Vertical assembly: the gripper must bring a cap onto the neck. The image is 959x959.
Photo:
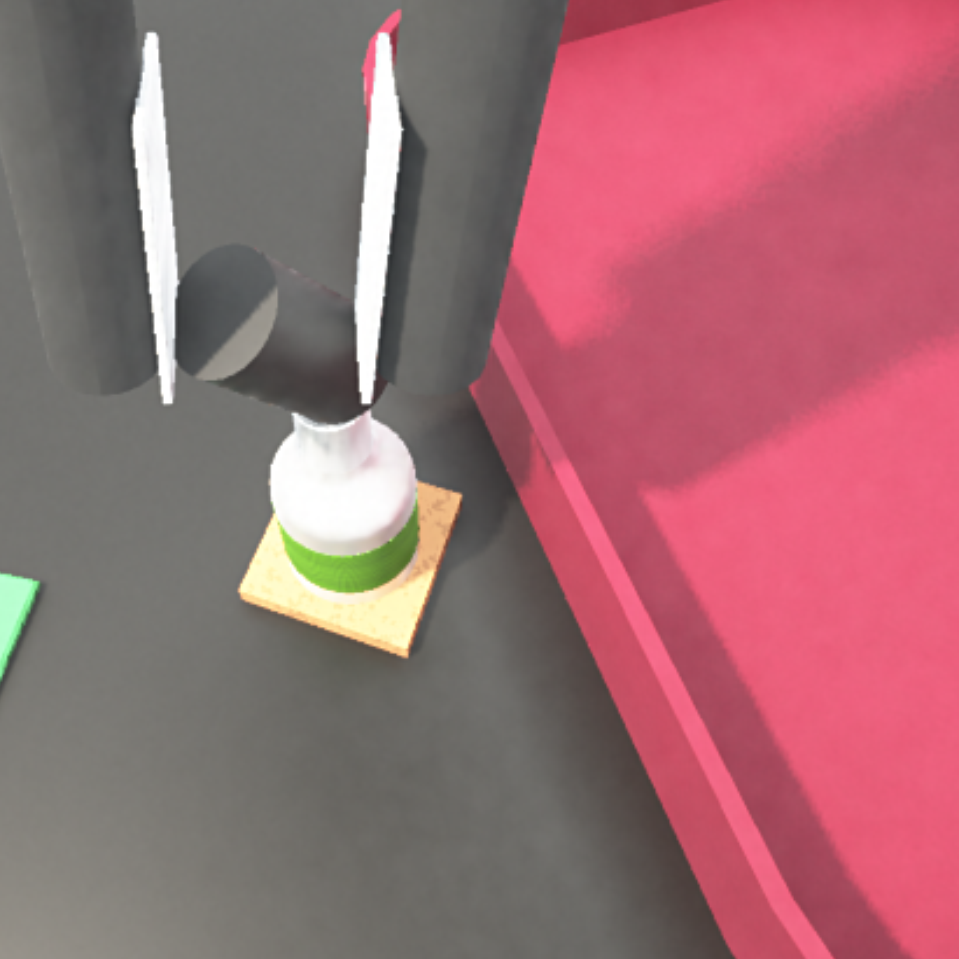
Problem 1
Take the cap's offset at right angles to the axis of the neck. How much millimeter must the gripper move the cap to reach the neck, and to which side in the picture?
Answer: 2.1 mm to the left
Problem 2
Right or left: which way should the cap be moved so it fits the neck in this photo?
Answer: left
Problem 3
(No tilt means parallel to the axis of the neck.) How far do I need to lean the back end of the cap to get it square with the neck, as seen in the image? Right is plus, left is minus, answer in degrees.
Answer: 30°
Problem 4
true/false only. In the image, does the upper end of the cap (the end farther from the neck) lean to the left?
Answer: true
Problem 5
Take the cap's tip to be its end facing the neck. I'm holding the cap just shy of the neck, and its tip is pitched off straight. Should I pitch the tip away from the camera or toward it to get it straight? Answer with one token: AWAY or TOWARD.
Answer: TOWARD
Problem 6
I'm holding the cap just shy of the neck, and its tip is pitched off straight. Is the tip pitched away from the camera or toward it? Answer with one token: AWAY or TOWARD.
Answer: AWAY
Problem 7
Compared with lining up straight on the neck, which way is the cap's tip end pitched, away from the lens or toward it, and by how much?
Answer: Away from the lens, 15°
